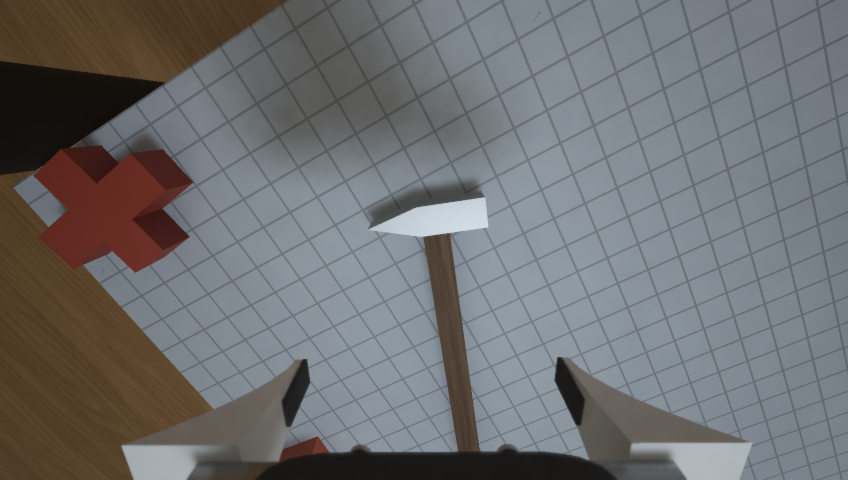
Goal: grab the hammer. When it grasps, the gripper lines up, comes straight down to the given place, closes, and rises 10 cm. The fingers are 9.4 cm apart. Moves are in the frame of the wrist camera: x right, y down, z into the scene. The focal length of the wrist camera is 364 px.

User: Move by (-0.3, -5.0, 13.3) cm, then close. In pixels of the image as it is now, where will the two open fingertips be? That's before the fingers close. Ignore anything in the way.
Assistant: (360, 239) and (486, 238)

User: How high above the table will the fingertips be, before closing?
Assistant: 1.3 cm

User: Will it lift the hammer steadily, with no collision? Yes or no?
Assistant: Yes

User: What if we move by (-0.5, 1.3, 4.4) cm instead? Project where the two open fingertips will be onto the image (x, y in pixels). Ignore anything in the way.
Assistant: (327, 364) and (514, 362)

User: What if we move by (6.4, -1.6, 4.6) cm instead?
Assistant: (463, 307) and (648, 305)

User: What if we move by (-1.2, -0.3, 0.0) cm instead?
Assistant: (277, 361) and (523, 359)

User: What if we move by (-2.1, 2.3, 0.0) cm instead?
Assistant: (255, 430) and (501, 428)

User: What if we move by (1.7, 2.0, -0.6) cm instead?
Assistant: (350, 431) and (608, 430)

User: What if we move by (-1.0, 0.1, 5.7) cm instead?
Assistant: (323, 333) and (497, 332)

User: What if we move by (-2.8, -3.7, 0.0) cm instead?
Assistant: (235, 274) and (481, 271)

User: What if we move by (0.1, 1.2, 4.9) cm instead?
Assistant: (341, 359) and (523, 358)
